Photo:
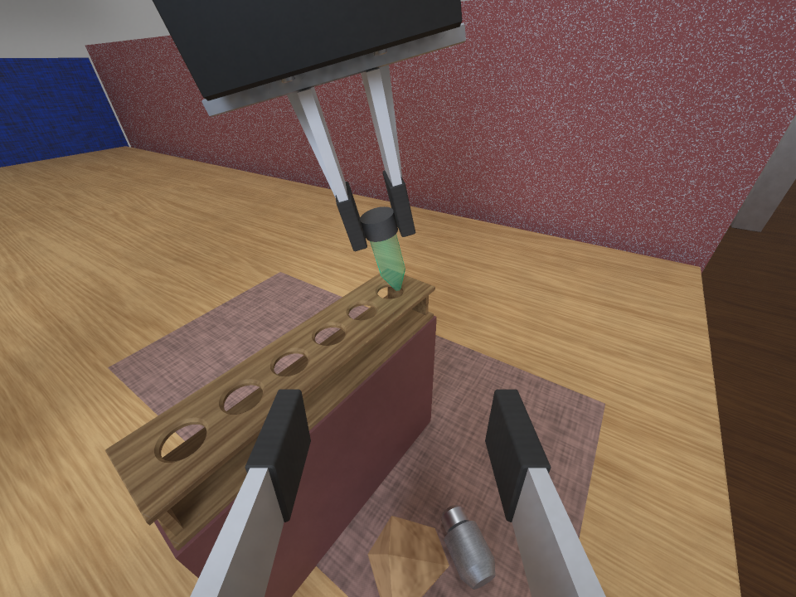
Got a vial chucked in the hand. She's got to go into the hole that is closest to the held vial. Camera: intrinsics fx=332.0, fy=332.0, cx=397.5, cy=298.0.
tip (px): (397, 288)
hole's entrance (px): (390, 290)
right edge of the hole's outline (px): (403, 289)
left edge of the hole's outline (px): (377, 290)
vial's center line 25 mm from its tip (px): (388, 256)
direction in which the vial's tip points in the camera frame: [0.22, 0.74, 0.63]
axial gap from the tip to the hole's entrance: 0.29 cm
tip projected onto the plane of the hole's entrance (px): (398, 292)
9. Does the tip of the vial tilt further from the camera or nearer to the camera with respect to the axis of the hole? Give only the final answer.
further
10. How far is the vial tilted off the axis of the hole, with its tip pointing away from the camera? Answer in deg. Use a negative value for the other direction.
4
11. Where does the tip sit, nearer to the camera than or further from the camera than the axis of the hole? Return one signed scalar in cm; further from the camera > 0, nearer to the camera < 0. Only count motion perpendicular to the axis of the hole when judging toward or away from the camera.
-0.31
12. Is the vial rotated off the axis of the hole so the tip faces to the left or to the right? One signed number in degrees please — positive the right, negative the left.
11
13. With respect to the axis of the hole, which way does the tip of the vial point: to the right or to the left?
right
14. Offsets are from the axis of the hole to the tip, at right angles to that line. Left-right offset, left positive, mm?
-5.0 mm
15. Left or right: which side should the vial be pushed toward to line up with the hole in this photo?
left
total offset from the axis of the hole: 0.59 cm
